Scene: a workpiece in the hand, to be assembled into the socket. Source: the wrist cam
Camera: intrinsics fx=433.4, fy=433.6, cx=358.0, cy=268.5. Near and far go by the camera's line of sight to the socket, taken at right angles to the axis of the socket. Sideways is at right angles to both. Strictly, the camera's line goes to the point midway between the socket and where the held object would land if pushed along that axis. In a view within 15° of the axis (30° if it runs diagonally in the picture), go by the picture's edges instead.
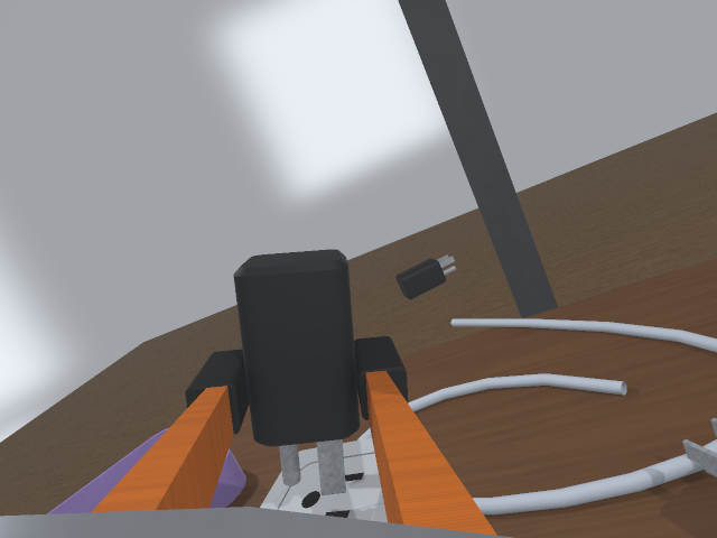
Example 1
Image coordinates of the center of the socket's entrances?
[328, 497]
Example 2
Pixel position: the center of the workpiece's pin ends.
[314, 479]
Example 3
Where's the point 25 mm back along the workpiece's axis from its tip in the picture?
[305, 392]
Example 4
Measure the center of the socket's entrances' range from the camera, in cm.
13.5 cm
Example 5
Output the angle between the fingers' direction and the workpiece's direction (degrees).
90
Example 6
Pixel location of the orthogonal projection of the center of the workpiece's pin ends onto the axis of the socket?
[316, 474]
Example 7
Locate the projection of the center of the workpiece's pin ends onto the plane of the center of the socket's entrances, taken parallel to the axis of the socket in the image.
[326, 501]
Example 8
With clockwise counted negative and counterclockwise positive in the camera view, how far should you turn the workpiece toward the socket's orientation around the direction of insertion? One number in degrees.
-24°
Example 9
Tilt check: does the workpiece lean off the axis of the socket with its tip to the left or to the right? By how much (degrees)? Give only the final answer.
20° left
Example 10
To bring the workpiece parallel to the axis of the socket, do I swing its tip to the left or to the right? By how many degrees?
20° right
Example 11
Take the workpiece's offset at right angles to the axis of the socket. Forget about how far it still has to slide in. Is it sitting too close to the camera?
Yes
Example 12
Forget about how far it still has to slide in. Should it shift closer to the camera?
No
